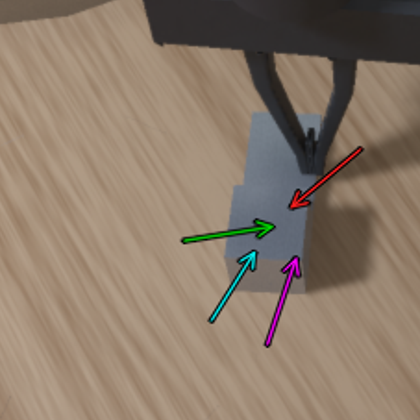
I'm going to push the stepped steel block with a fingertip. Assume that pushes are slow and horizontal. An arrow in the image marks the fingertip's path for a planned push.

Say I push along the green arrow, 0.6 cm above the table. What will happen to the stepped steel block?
It slides along with almost no turn.
